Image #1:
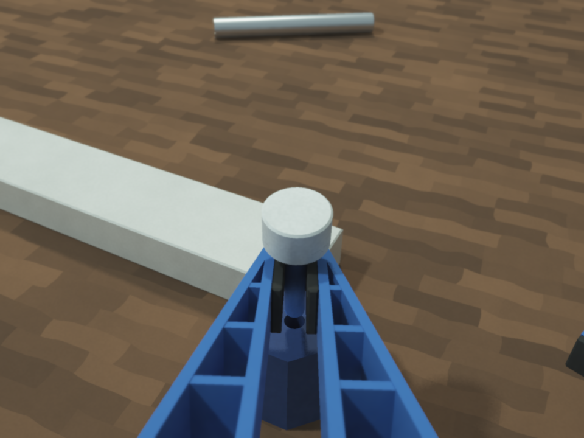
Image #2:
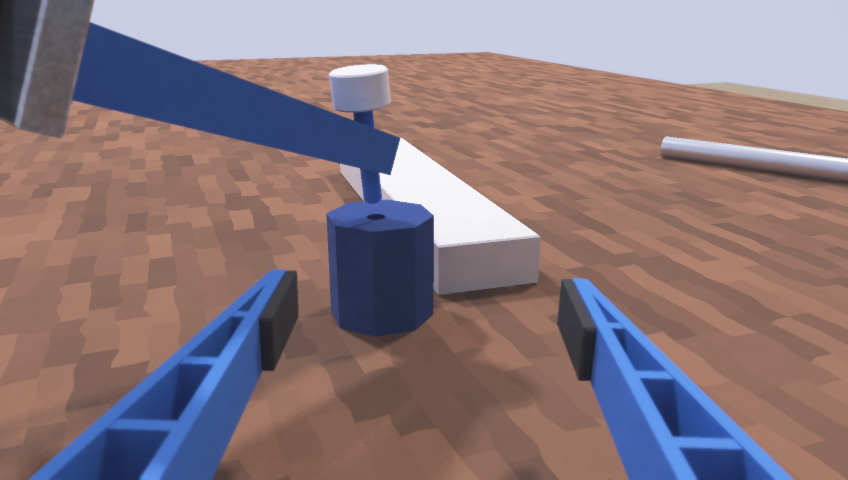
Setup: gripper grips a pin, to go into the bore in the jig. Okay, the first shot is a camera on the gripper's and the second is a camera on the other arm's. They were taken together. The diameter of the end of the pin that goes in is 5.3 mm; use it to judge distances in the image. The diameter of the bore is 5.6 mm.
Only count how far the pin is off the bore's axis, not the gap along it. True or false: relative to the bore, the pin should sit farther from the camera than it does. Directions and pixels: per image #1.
True
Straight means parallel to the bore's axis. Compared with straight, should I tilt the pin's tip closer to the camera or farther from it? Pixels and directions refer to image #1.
Closer to the camera.
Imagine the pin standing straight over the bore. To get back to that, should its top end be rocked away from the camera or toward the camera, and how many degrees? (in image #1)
Away from the camera, 6 degrees.
